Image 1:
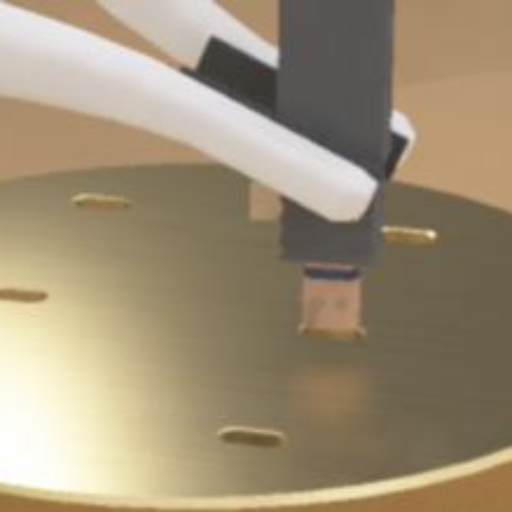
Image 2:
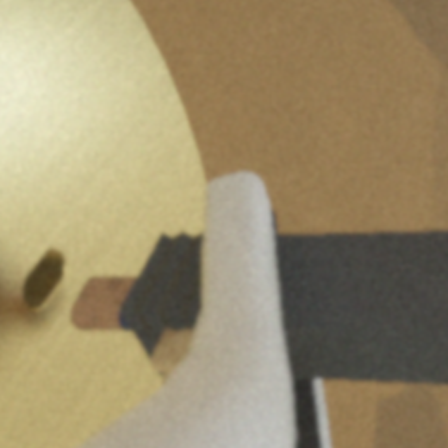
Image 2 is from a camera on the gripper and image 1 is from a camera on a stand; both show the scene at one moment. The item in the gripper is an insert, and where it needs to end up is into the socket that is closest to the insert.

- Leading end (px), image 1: (331, 324)
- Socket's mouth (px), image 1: (332, 331)
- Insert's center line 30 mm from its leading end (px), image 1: (336, 40)
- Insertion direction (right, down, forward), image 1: [0.03, 0.91, 0.42]
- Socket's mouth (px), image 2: (45, 279)
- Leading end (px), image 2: (85, 302)
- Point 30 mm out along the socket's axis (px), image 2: (355, 280)
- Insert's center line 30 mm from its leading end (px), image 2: (394, 305)
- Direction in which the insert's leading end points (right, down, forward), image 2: [-0.91, 0.01, 0.42]
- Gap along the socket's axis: 2.2 mm
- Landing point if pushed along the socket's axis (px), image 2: (65, 302)
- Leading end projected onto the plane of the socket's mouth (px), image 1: (330, 345)

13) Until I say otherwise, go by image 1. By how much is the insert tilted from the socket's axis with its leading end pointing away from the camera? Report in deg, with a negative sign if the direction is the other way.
-1

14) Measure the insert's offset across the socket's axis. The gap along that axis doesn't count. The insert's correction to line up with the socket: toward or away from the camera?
Away

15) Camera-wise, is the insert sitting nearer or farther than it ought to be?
nearer

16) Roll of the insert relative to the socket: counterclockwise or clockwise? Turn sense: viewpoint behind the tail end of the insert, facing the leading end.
Counterclockwise

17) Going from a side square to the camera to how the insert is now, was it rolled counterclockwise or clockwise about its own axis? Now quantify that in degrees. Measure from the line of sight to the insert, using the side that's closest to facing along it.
Clockwise, 9 degrees

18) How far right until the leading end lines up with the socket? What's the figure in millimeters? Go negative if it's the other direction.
+0.1
